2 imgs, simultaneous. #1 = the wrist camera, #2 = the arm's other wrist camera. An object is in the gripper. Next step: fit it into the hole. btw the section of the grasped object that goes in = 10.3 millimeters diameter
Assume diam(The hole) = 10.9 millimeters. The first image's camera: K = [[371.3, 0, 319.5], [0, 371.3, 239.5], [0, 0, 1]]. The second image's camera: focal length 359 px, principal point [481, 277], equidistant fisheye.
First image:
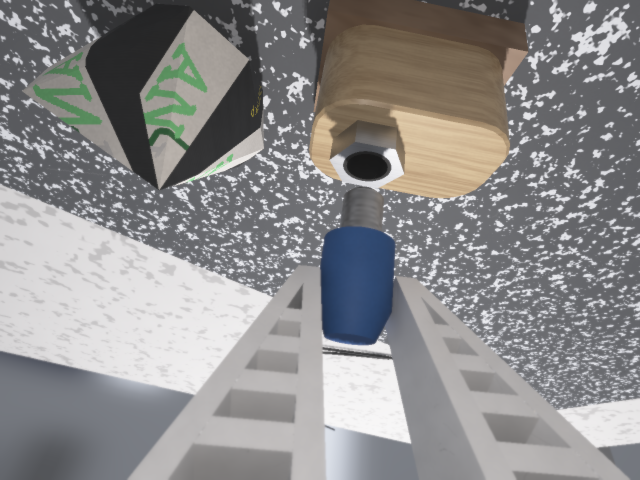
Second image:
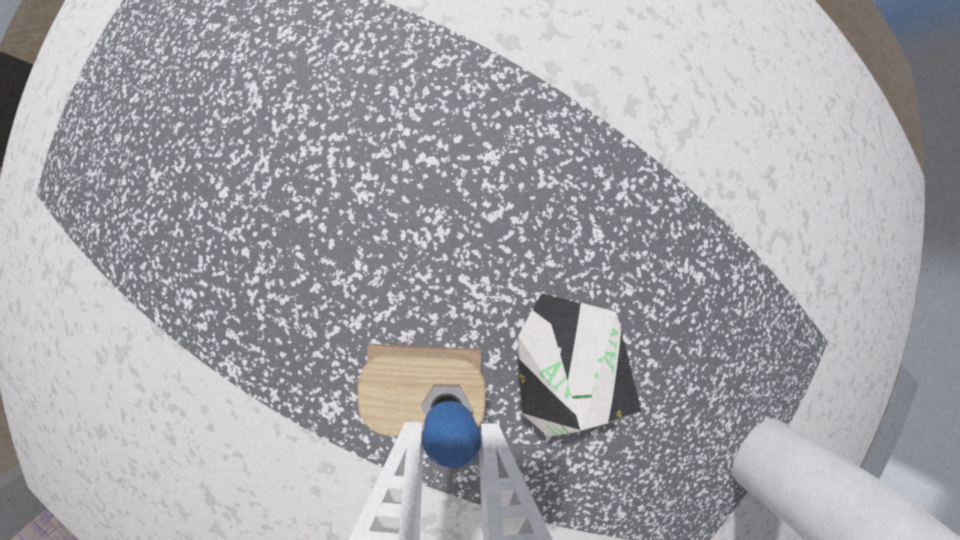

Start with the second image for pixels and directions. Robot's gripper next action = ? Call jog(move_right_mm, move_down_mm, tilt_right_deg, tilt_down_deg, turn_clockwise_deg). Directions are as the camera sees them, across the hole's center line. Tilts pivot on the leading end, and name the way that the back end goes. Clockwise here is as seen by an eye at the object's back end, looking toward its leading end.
jog(0.0, 0.0, 0, 0, 0)
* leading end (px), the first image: [364, 194]
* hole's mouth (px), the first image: [367, 167]
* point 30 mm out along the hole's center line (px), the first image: [356, 271]
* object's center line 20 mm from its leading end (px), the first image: [356, 266]
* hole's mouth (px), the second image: [446, 408]
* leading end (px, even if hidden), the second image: [447, 414]
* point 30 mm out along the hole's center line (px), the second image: [450, 432]
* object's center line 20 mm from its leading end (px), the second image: [450, 431]
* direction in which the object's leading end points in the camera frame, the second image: [-0.13, 0.11, 0.99]
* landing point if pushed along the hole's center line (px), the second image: [446, 409]
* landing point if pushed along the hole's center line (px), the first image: [366, 167]
